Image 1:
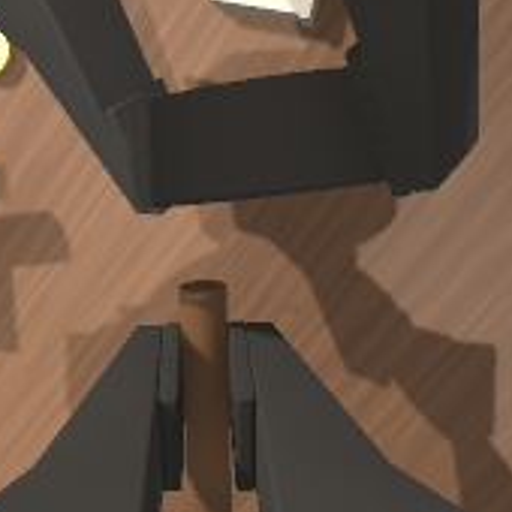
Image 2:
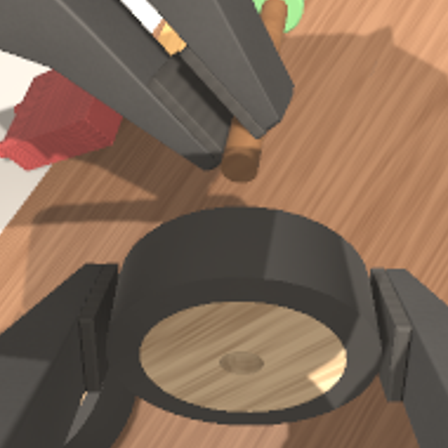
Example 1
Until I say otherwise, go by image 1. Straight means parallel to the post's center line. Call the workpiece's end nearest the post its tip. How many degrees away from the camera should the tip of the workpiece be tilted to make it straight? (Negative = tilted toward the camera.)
5.3°

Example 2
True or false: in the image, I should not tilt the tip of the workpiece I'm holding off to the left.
False

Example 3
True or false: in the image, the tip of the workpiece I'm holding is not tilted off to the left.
True

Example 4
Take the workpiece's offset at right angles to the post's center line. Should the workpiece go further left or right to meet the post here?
left

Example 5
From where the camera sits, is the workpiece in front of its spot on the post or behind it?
behind

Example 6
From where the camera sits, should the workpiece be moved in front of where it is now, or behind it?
in front

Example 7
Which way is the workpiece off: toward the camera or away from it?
Away from the camera, 16 mm.
